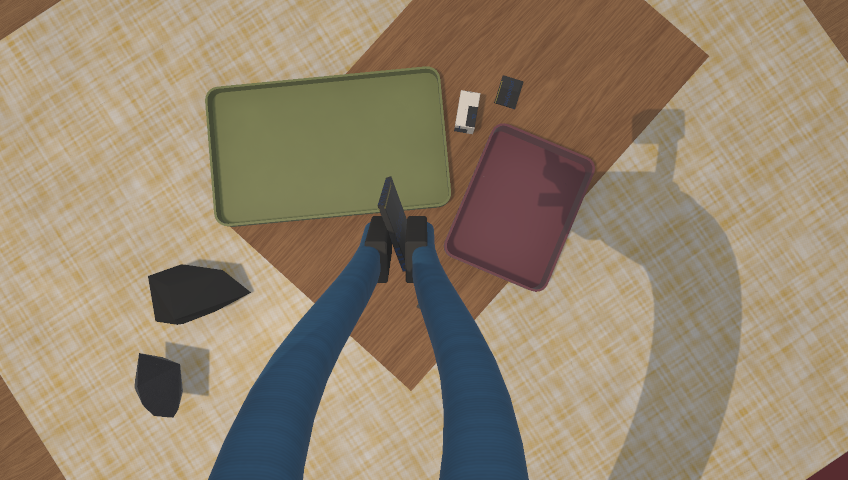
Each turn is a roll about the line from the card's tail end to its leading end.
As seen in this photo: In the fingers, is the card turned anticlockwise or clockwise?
Anticlockwise
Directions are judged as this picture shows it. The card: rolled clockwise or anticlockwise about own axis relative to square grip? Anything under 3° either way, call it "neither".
Anticlockwise
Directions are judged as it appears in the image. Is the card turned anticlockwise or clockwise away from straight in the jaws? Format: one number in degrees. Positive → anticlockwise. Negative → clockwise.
18.1
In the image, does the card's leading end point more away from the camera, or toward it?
Away
